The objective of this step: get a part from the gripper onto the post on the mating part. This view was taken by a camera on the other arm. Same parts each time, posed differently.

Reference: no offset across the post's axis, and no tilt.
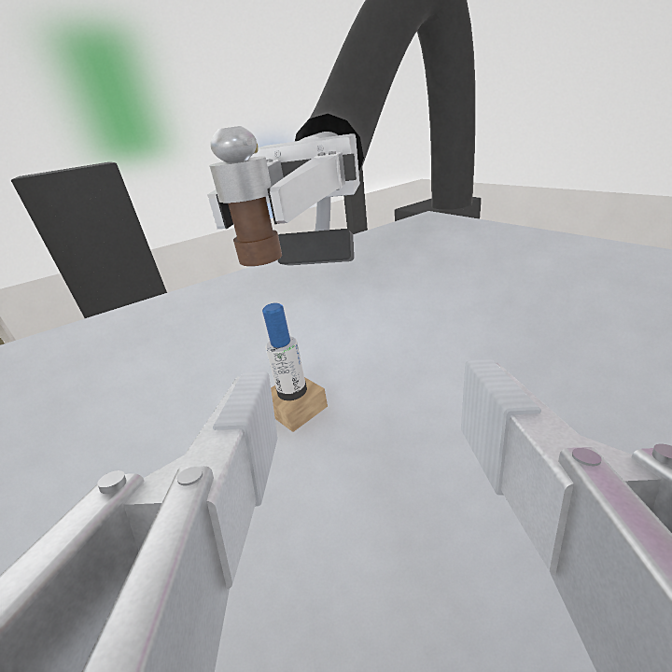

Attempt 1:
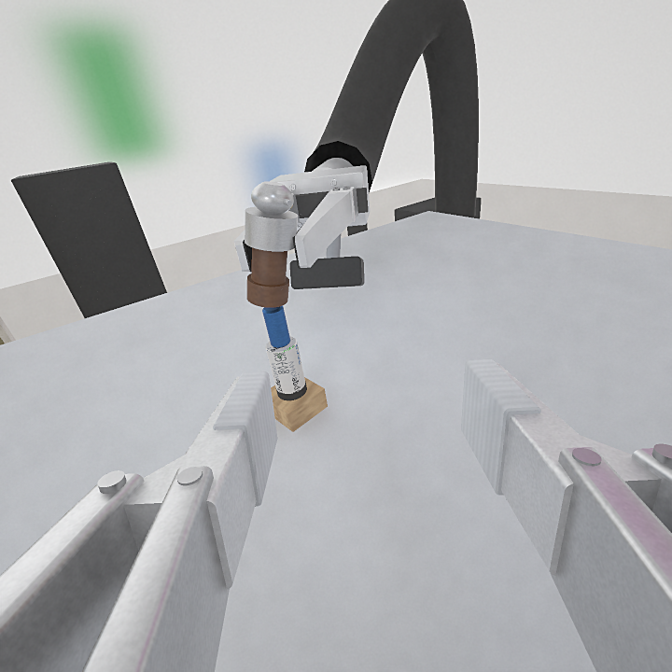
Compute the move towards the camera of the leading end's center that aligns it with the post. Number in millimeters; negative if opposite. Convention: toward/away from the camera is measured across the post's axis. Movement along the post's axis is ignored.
0.5

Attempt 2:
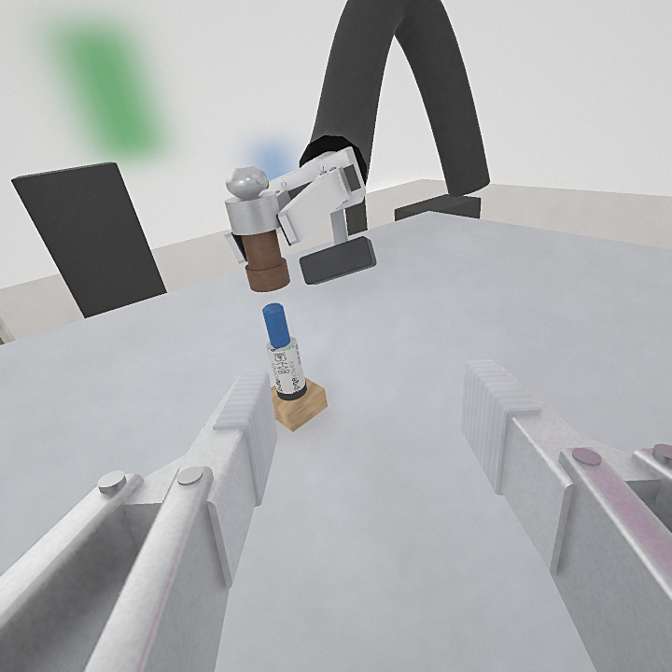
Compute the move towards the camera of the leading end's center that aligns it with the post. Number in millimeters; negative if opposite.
5.5
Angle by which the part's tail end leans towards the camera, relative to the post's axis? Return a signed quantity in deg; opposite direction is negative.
-1

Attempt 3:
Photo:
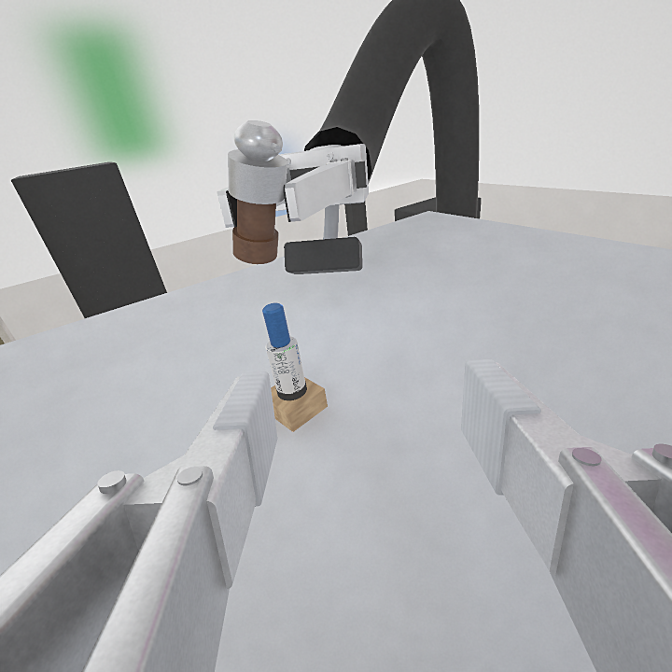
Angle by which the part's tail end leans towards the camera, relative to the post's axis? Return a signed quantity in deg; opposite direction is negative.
13

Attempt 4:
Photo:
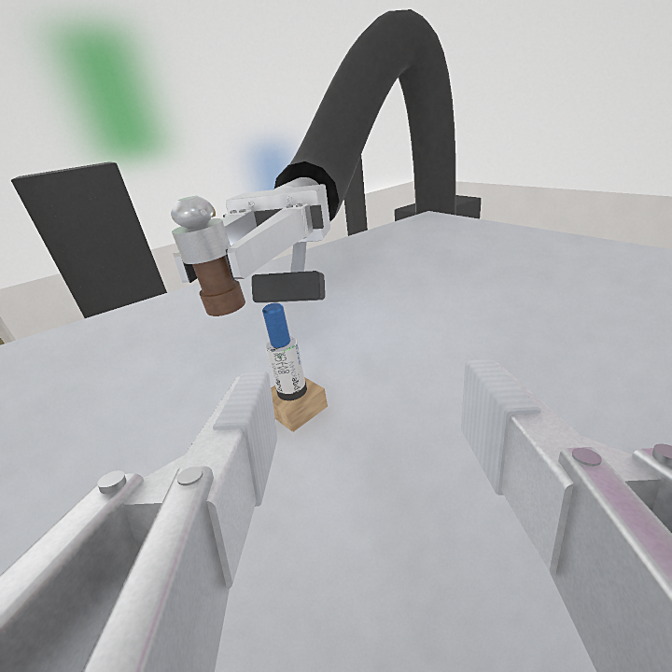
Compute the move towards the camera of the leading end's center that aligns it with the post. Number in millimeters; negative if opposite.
12.8
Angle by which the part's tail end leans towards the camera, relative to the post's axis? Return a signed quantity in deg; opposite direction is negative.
-1

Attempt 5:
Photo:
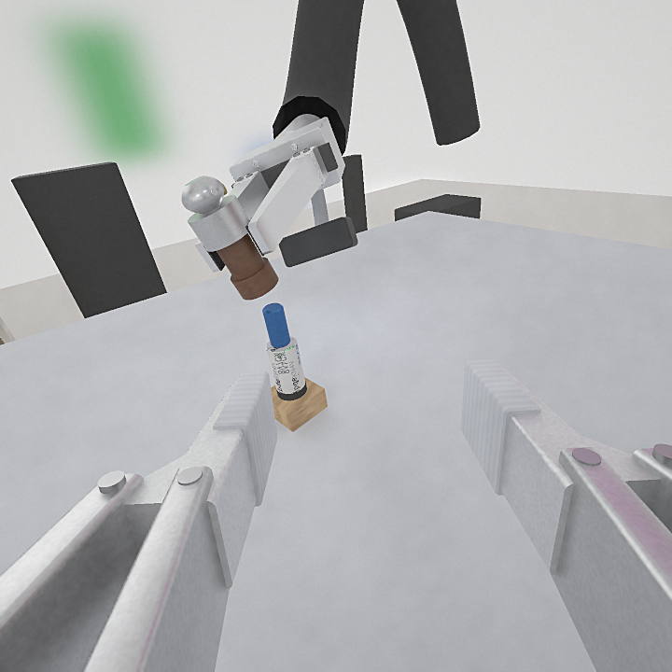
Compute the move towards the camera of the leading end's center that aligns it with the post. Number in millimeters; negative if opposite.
1.2
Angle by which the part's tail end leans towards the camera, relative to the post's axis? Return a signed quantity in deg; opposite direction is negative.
3

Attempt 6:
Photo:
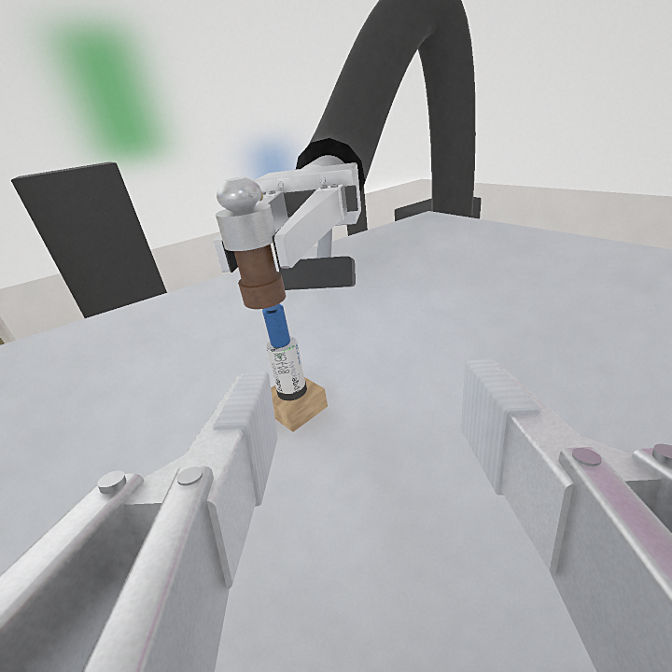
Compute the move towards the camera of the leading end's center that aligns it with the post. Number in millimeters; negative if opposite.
-7.7
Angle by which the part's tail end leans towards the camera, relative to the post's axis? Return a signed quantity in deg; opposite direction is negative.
0

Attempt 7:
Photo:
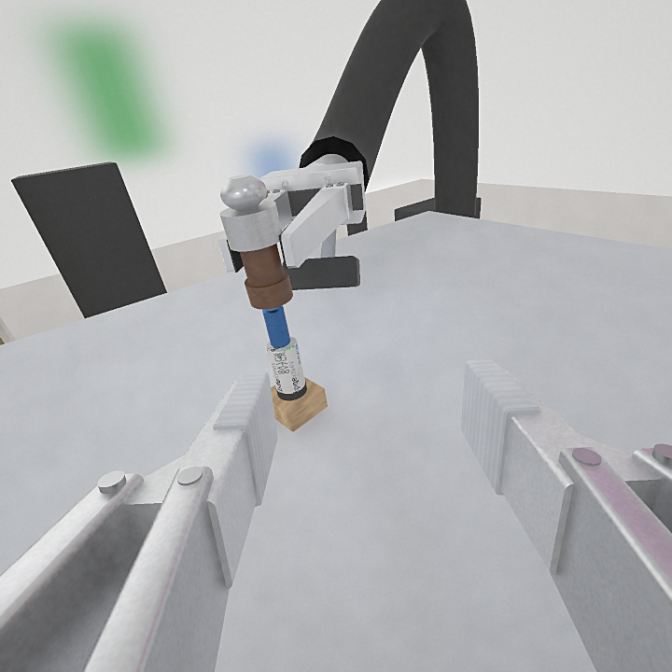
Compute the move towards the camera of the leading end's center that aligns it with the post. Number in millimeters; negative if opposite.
-12.1
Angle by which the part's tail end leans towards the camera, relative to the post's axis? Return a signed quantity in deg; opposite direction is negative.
2
